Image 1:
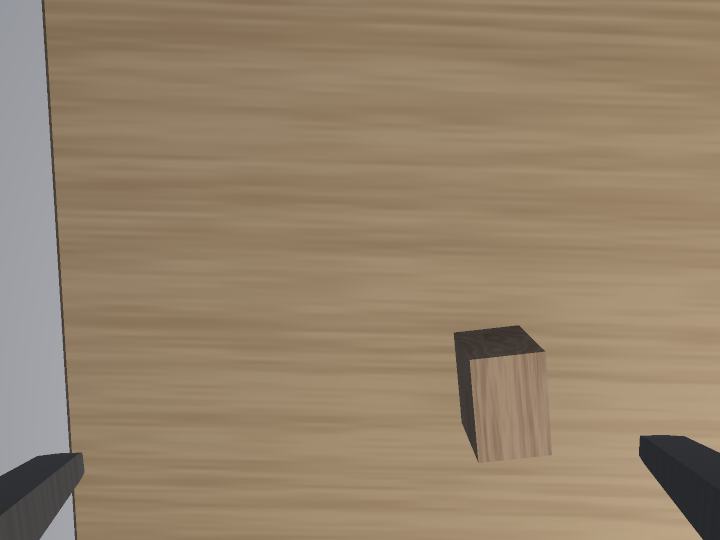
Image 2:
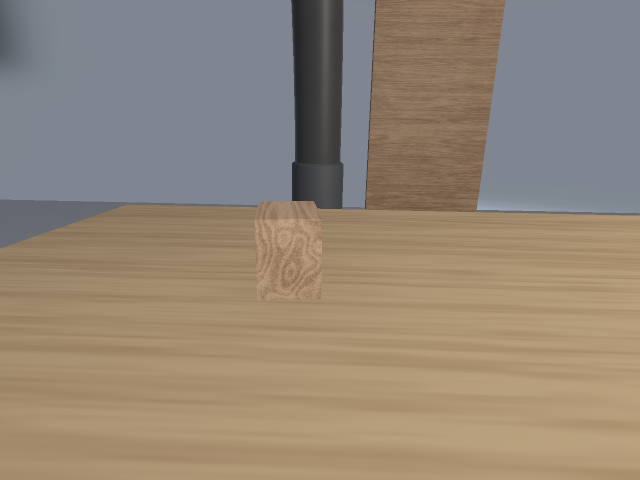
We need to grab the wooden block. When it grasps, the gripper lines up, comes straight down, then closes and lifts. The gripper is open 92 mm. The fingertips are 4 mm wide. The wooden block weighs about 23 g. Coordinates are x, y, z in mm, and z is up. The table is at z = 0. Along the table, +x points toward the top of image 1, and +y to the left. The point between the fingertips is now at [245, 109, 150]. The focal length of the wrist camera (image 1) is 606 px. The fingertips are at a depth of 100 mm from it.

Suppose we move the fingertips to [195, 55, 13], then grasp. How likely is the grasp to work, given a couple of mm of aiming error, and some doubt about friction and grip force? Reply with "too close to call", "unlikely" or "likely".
likely
